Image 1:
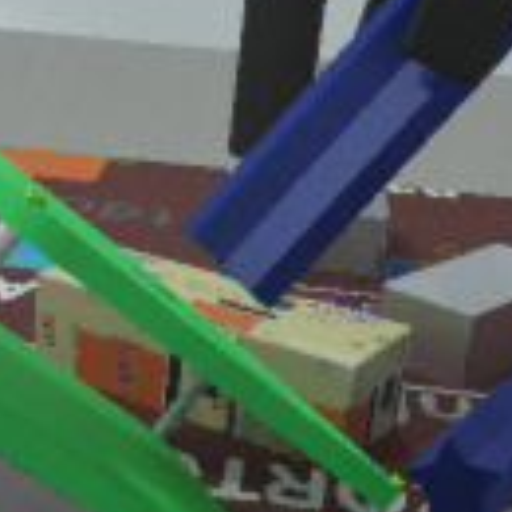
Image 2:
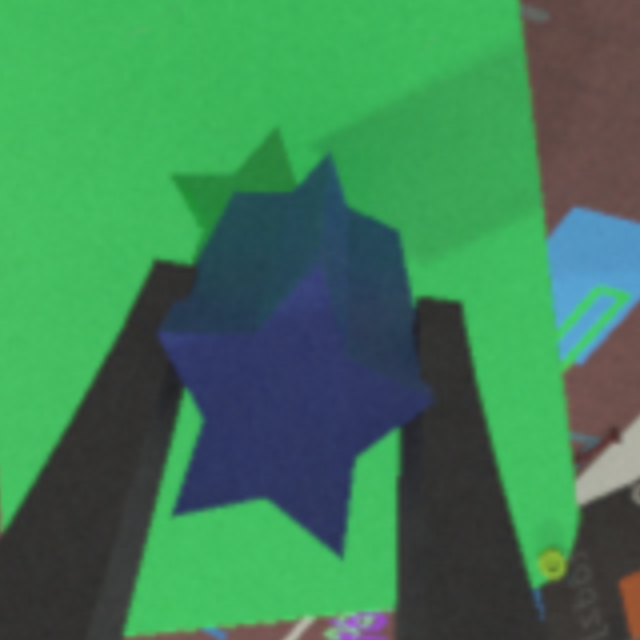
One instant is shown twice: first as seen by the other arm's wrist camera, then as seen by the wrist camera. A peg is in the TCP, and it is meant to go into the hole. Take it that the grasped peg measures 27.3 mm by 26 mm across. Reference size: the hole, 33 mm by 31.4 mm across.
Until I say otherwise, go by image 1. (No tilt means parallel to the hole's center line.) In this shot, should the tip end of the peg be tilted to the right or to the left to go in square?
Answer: It should be tilted to the right.
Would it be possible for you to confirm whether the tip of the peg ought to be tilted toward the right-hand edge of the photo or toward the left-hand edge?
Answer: It ought to be tilted toward the right-hand edge.
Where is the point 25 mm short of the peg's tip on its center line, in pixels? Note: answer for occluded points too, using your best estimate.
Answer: x=302, y=181
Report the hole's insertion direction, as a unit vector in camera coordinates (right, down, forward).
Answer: [-0.62, 0.76, 0.18]
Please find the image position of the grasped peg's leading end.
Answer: x=223, y=268
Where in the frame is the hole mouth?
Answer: x=171, y=297
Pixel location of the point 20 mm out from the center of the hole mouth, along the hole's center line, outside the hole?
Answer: x=227, y=227
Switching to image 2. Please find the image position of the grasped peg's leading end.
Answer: x=310, y=238
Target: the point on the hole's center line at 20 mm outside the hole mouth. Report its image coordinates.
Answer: x=245, y=259
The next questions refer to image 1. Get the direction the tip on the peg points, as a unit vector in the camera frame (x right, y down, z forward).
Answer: [-0.67, 0.72, 0.17]
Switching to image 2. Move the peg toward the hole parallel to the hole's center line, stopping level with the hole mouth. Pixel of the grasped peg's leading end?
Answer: x=313, y=218
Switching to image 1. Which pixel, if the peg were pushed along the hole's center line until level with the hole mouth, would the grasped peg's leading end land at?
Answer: x=187, y=312
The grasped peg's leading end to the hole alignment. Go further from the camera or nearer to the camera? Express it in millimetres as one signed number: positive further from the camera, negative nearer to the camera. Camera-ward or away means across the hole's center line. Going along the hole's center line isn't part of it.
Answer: 8
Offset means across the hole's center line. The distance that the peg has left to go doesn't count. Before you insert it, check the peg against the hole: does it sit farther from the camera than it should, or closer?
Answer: Closer
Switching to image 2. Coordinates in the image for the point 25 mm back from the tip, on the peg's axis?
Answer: x=304, y=275
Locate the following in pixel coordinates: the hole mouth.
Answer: x=256, y=225
